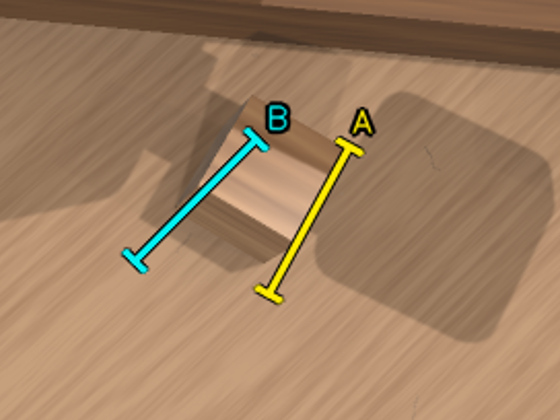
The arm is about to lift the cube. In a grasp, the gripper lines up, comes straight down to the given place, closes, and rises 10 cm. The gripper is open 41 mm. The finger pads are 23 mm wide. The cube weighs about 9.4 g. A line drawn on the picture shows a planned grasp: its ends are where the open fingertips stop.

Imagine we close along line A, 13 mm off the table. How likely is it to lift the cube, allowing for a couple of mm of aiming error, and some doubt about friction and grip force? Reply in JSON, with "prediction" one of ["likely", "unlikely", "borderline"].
{"prediction": "likely"}
